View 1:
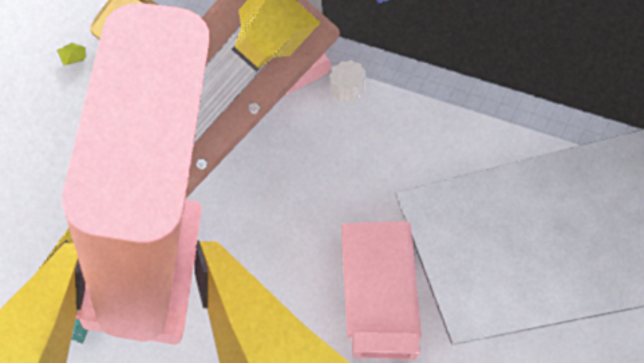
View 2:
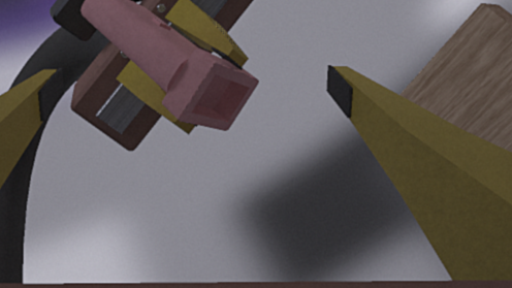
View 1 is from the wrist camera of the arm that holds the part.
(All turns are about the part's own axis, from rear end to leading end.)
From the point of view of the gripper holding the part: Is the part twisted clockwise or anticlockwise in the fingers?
clockwise
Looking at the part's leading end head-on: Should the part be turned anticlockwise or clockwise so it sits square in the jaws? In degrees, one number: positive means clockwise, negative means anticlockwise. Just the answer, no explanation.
10
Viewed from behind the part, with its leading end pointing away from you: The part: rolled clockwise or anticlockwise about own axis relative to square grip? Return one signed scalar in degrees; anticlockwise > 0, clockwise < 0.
-10
